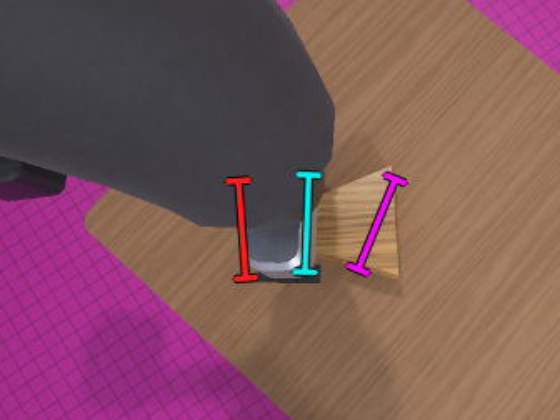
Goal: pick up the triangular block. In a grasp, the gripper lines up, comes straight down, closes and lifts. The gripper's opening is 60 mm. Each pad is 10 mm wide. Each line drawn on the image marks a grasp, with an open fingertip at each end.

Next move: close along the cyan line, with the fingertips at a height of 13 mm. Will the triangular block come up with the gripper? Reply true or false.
true
